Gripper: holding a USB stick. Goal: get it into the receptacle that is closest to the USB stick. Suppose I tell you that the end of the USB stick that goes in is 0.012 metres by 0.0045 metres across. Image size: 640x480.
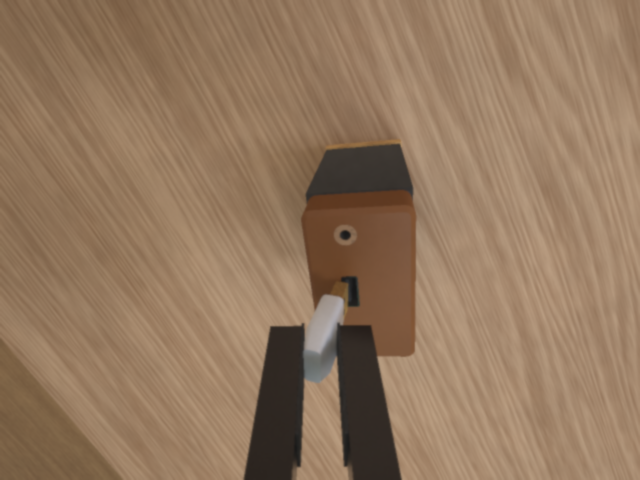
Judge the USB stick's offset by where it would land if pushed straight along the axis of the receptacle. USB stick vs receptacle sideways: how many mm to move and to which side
2.9 mm, right

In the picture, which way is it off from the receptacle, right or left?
left

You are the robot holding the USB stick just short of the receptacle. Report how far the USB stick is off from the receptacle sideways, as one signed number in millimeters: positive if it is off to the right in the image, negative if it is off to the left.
-2.9 mm

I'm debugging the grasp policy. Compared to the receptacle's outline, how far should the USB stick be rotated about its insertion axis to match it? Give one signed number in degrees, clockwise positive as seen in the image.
-6°

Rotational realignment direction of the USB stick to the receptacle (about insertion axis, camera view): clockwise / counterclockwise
counterclockwise

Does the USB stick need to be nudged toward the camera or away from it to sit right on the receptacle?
Toward it

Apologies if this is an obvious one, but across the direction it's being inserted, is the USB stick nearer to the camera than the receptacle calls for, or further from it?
further

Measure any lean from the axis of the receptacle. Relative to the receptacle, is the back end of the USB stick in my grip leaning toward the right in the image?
No
